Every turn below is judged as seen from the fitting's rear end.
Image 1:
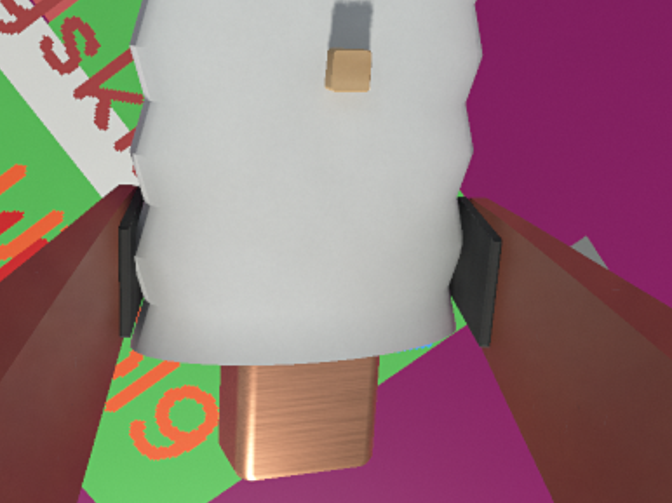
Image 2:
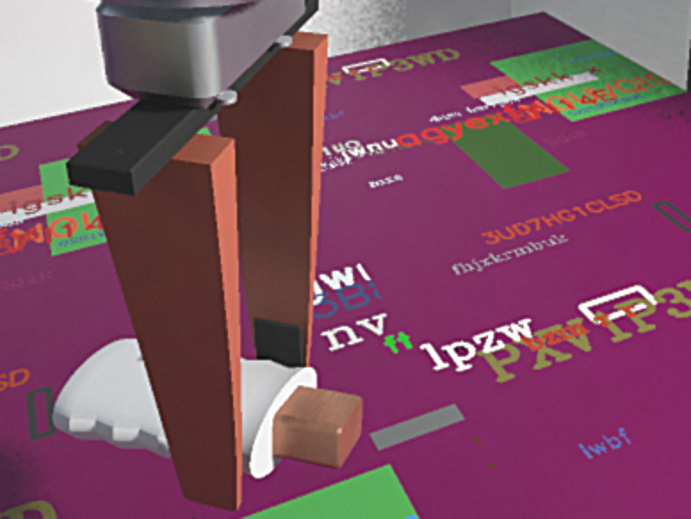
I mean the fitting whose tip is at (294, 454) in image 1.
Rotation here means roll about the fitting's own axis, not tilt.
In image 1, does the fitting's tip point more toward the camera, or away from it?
Away
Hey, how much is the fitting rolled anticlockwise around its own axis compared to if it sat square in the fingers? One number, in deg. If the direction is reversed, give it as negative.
17
